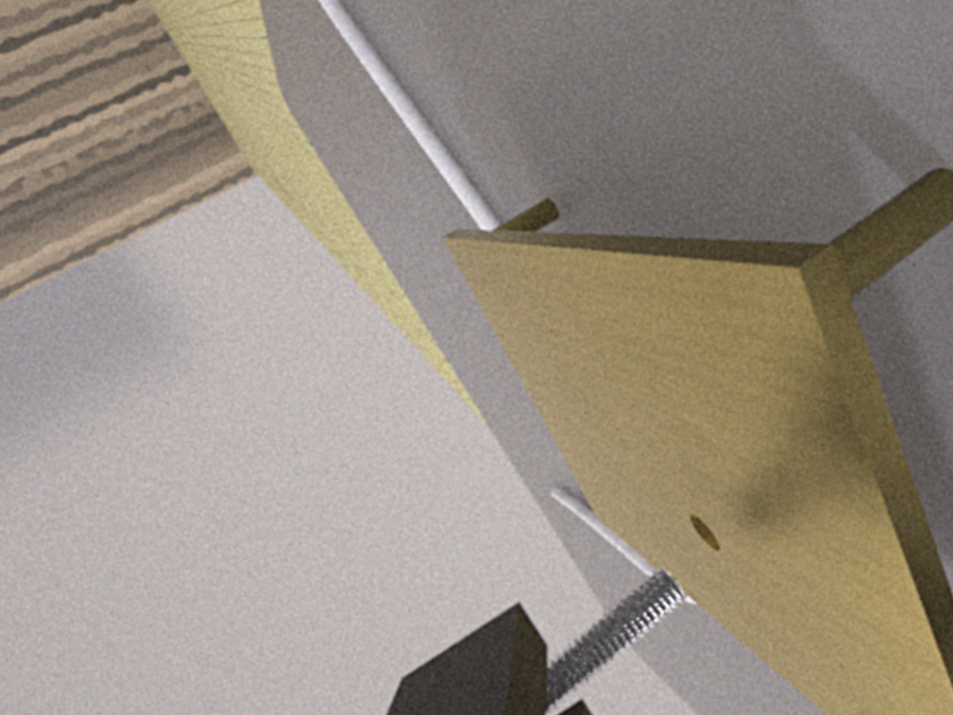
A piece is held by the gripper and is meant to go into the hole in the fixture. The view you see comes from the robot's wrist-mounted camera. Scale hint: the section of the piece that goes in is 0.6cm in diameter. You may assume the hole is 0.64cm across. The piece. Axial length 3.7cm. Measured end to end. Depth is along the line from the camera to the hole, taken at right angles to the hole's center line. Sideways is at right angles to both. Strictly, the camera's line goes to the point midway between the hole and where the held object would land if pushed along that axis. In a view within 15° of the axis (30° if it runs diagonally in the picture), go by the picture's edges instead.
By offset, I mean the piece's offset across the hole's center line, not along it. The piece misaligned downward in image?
Yes

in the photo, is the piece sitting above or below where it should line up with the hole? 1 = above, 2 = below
2

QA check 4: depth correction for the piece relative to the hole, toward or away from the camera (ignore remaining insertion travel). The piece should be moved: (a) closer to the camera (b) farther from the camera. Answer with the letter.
a

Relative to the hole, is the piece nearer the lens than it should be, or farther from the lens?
Farther

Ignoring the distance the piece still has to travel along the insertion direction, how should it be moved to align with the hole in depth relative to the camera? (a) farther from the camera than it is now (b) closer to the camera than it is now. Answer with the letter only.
b
